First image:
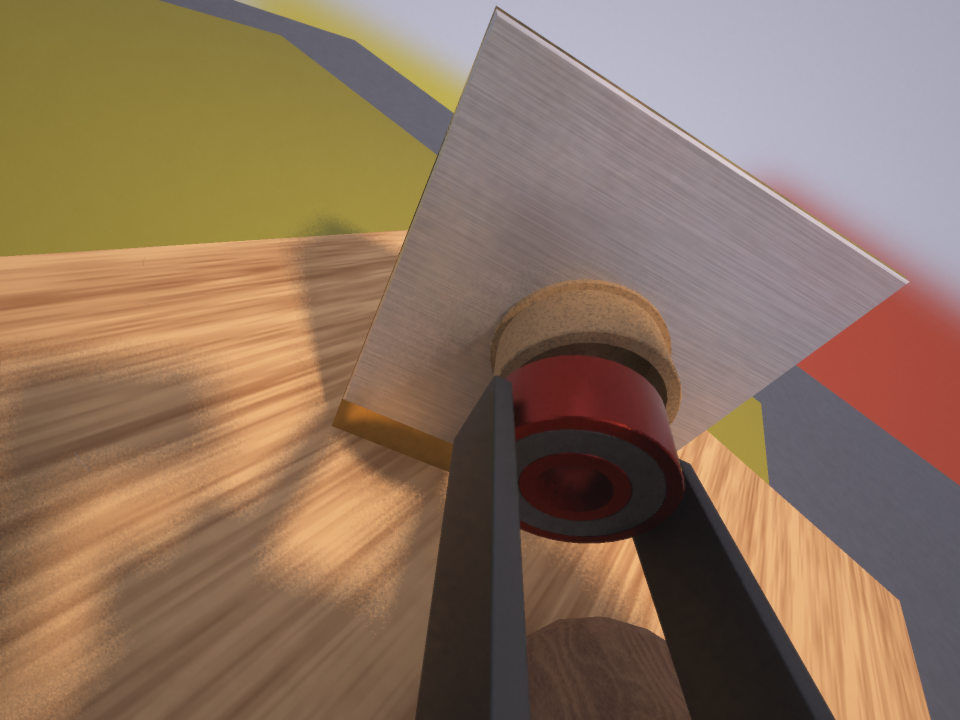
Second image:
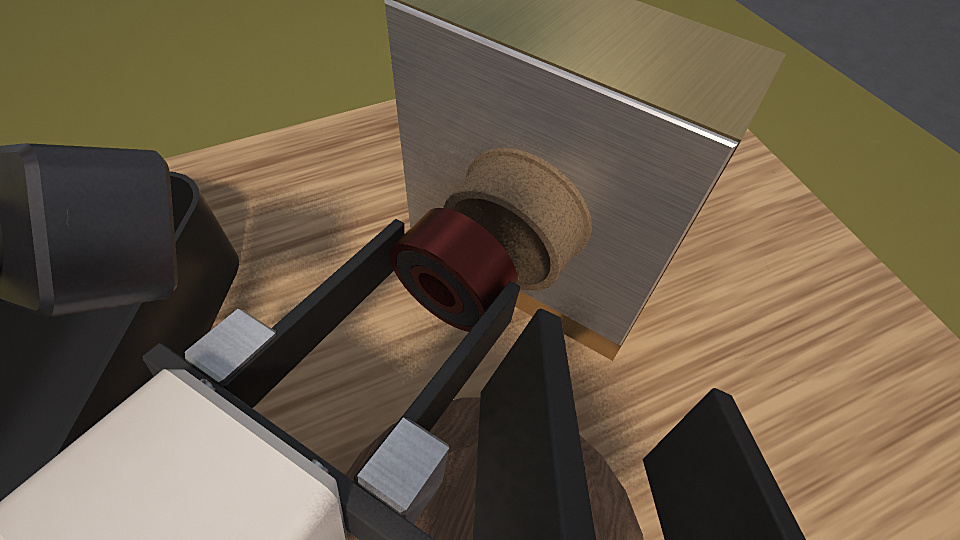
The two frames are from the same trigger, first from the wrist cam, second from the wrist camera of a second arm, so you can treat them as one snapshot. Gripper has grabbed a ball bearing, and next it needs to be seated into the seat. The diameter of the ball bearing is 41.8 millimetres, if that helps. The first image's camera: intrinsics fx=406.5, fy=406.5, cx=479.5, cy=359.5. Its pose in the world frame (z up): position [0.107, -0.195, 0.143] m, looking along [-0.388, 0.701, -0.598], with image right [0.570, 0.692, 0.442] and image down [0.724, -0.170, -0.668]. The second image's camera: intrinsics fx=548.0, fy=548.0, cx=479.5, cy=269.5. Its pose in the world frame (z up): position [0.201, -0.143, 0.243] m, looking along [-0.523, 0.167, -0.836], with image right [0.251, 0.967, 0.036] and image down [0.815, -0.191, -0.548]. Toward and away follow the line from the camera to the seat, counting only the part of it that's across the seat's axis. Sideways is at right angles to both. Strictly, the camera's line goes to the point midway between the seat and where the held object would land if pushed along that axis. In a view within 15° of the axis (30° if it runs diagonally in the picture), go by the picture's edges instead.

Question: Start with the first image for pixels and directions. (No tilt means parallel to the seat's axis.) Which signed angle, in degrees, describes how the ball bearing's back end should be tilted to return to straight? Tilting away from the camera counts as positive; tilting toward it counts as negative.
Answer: +2°

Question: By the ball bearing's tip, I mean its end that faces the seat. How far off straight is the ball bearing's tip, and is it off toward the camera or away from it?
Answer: 2°, away from the camera

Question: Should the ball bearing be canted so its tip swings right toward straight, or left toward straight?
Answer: Left

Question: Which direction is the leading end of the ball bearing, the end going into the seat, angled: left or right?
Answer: right
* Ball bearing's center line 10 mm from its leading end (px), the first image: (573,457)
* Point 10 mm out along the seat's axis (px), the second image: (484,262)

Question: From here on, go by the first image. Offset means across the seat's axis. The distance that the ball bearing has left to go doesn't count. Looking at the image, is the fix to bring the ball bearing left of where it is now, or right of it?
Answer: The fix is to bring it right.

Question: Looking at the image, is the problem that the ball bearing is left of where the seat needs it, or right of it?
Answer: It's left of it.
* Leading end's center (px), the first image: (572,424)
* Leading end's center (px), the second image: (468,254)
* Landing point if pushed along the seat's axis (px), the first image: (569,392)
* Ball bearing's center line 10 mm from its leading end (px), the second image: (451,273)
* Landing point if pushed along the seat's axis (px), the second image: (485,232)

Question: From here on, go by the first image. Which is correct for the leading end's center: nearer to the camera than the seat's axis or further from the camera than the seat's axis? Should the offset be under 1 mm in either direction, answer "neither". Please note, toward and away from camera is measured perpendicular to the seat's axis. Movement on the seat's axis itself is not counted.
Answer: Nearer

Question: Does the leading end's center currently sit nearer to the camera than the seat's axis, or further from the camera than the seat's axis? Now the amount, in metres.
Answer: 0.0056 m nearer
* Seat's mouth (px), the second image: (498,243)
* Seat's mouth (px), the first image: (582,406)
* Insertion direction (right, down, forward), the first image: [0.11, -0.62, 0.78]
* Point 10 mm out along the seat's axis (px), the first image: (585,435)

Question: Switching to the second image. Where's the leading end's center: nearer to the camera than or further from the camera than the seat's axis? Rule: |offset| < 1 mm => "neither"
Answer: neither

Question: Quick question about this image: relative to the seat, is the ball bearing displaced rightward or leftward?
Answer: It's displaced leftward.

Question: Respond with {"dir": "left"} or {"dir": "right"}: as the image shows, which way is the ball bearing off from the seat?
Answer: {"dir": "left"}
